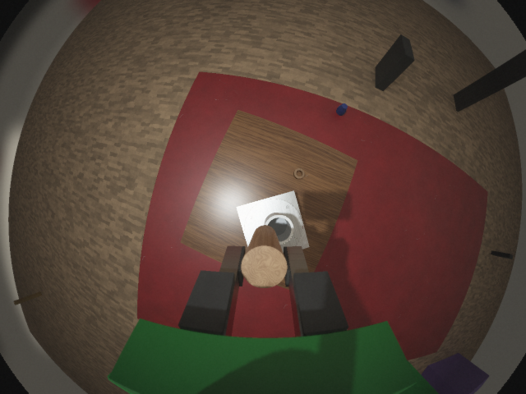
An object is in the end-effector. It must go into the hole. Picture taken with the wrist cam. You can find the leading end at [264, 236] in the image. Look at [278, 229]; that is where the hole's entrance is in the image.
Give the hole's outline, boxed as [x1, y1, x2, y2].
[266, 217, 291, 241]

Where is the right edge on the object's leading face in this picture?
[276, 236]

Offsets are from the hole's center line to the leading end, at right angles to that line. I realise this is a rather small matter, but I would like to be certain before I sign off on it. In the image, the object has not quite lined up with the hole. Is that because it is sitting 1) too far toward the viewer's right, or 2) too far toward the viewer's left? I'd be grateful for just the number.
2

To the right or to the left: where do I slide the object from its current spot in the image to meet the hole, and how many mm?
To the right, 18.6 mm

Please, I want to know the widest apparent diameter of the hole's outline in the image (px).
25 px

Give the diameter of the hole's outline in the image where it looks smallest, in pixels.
24 px

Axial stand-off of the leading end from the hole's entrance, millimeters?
Can't tell exactly from nearly end-on: probably 0 to 6 mm. A look from the side would help.

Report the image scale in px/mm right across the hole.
0.8

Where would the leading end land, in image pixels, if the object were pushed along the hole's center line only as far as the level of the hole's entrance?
[264, 236]

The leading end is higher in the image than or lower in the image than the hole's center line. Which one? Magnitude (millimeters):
Lower, 8.5 mm

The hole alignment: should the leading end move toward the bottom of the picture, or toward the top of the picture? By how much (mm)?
Up, 8.5 mm

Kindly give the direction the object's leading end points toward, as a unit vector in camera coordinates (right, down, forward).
[0.01, 0.04, 1.00]

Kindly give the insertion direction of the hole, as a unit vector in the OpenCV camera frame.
[0.01, 0.04, 1.00]
